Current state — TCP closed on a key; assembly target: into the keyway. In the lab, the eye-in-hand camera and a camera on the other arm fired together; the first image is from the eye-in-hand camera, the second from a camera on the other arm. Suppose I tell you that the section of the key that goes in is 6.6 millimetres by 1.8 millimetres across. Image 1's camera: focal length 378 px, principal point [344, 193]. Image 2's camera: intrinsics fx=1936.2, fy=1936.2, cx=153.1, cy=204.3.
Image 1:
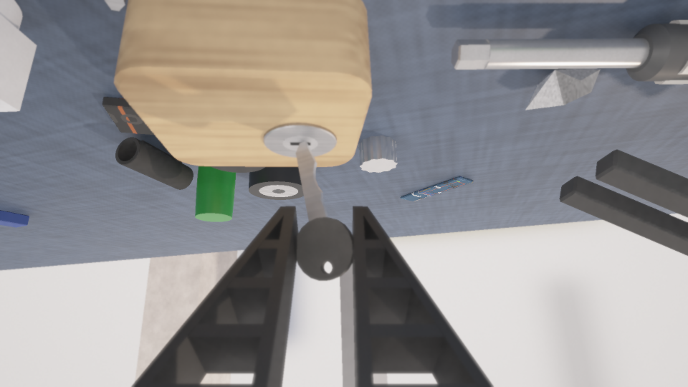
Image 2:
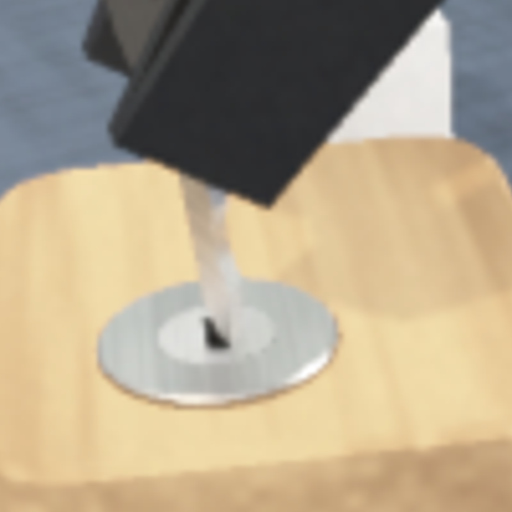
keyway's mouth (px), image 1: [300, 143]
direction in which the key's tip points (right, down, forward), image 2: [0.17, 0.79, 0.59]
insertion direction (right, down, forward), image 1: [-0.03, -0.95, 0.31]
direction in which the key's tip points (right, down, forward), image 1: [-0.21, -0.96, 0.20]
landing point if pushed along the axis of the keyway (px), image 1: [303, 141]
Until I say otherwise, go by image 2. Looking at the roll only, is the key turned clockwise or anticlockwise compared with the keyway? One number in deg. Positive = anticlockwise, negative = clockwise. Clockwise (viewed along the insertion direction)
27
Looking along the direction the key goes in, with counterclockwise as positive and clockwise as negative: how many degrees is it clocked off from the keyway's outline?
27°
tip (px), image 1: [303, 142]
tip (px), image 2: [231, 333]
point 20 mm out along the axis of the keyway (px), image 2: [200, 164]
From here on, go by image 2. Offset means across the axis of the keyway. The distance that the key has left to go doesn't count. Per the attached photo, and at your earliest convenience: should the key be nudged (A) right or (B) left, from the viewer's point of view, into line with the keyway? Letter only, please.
B
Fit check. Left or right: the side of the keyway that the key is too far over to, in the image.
Right
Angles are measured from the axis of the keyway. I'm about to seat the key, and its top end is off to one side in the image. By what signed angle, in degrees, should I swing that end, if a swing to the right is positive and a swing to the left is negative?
5°
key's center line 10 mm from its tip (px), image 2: [217, 261]
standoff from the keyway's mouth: 0 mm
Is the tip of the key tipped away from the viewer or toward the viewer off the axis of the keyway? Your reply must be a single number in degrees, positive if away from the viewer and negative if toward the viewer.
11
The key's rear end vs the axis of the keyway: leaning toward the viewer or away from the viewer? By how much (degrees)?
11° toward
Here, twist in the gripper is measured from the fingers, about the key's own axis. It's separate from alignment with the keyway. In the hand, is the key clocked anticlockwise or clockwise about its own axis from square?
anticlockwise
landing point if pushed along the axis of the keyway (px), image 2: [232, 337]
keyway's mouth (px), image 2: [216, 333]
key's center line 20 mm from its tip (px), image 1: [314, 197]
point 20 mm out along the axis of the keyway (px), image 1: [300, 197]
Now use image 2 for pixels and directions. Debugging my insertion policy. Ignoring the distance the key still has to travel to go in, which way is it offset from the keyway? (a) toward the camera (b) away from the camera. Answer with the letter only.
a
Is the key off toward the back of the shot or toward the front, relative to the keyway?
Toward the front
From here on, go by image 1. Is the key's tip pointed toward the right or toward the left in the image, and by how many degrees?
Toward the left, 11°
